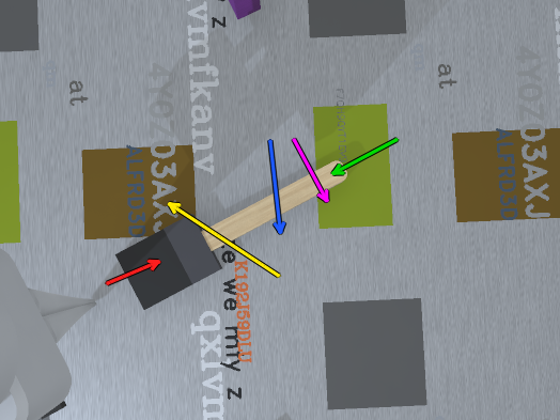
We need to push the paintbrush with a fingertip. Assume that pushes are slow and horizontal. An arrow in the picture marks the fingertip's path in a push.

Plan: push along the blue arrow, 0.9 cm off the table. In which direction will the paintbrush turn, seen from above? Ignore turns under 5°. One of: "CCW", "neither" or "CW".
CW
